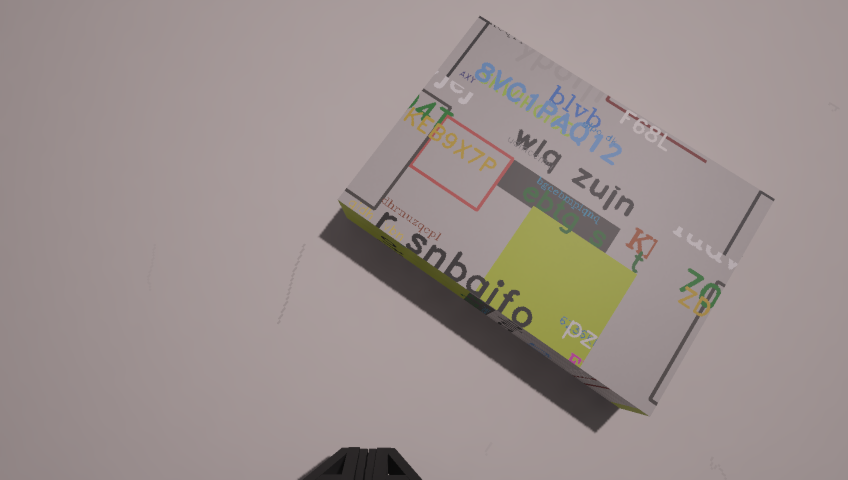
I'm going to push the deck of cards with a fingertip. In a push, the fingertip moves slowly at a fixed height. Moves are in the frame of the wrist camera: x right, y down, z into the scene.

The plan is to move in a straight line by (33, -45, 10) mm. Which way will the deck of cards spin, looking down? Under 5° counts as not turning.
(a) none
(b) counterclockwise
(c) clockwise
a
